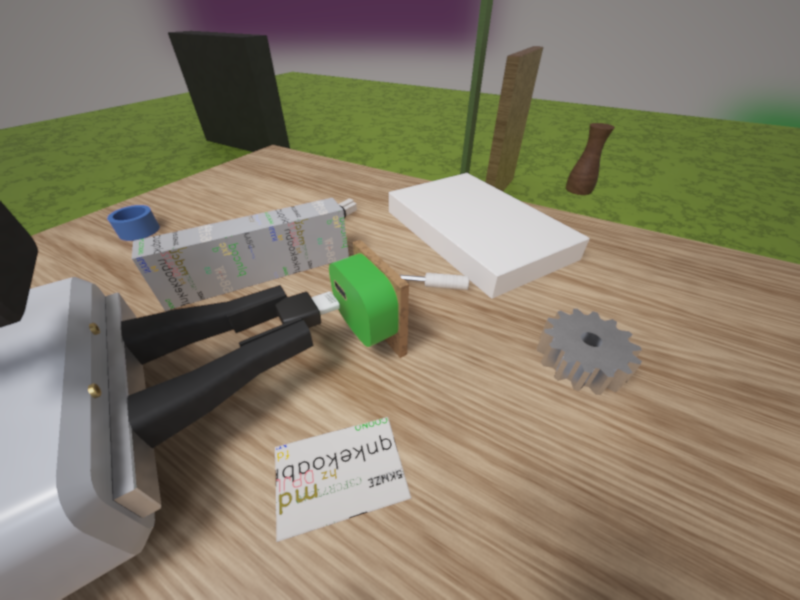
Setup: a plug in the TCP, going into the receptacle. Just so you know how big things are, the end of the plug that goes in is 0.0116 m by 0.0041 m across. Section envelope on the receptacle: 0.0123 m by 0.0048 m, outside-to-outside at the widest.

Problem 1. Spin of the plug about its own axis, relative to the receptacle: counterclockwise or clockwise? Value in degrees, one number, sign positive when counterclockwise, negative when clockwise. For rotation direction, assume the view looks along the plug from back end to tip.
0

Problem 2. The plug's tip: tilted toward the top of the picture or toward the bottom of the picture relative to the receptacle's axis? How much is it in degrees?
down, 4 degrees
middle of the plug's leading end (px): (334, 300)
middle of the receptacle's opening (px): (340, 290)
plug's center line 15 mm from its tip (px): (306, 309)
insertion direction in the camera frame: [0.83, -0.37, 0.42]
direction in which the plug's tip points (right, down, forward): [0.85, -0.31, 0.43]
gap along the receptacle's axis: 4 mm
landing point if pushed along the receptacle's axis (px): (342, 296)
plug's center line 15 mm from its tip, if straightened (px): (307, 311)
